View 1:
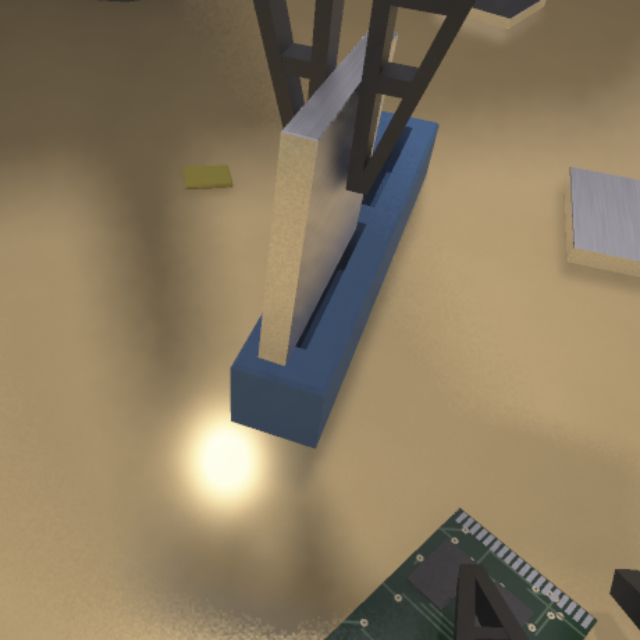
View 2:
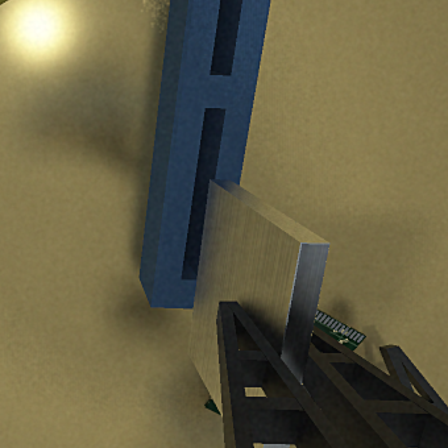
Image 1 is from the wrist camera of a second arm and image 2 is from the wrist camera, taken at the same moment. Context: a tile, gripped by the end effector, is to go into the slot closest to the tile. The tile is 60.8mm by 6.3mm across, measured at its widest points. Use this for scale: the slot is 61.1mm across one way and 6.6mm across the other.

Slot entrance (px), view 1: (328, 276)
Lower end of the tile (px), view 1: (313, 285)
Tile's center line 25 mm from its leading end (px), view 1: (328, 194)
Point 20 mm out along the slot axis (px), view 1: (337, 215)
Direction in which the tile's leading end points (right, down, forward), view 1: [-0.10, 0.67, 0.74]
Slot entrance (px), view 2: (202, 198)
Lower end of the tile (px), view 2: (207, 270)
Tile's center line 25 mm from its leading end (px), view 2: (241, 311)
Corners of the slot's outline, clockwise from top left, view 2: (205, 107), (225, 108), (199, 280), (180, 279)
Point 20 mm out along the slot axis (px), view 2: (224, 222)
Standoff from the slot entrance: 12 mm
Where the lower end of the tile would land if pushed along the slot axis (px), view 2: (195, 253)
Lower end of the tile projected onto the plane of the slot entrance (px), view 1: (308, 321)
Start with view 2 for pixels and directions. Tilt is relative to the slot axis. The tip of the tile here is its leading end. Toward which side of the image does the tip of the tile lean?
Left
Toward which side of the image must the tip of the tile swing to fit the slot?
Right
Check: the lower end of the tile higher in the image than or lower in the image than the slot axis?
Lower
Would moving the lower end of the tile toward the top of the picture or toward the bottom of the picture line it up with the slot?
Up
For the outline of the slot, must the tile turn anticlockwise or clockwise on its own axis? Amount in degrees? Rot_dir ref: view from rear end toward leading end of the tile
0°
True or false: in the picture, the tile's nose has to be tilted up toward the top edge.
True
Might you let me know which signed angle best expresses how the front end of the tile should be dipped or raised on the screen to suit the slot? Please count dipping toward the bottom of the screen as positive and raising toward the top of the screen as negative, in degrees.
-3°
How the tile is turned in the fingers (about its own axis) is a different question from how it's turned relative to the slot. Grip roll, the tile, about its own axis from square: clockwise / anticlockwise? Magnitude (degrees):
0°
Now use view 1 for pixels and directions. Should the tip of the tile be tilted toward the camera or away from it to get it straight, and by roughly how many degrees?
Away from the camera, 2°
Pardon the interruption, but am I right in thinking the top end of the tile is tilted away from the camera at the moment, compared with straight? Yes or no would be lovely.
Yes
